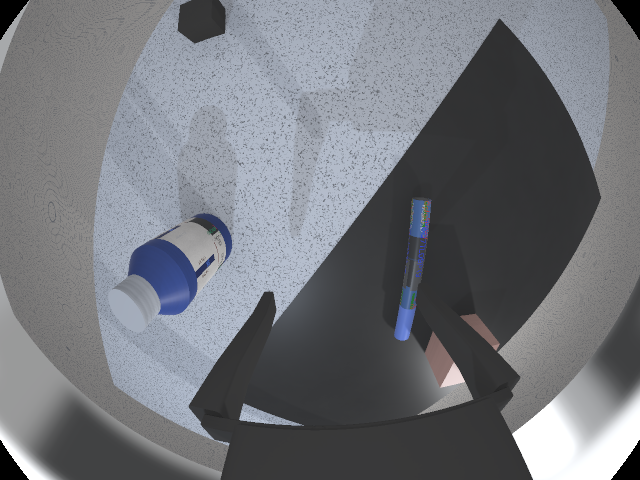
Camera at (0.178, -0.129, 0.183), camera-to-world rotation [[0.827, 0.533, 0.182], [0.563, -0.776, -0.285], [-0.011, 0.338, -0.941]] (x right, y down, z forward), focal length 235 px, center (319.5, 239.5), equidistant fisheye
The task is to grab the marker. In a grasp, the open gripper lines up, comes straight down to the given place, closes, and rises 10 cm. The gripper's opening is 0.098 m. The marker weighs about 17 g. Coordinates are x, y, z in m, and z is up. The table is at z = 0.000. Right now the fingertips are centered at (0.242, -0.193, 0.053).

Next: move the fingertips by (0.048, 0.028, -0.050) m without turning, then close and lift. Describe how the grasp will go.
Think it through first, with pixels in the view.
Open fingertips: (349, 273) and (450, 265)
Their height above the table: 0.003 m
Way in: clear.
The fingers overlap it by 0.013 m from their tips.
Width at the pads: 0.016 m
Once gripped, the pads press on it head-on.
Weight: about 17 g
Center of mass: (412, 277), 0.006 m horizontally from the middle of where it's gripped
The pads can hold that.
Answer: It's held firmly, and lifts cleanly.
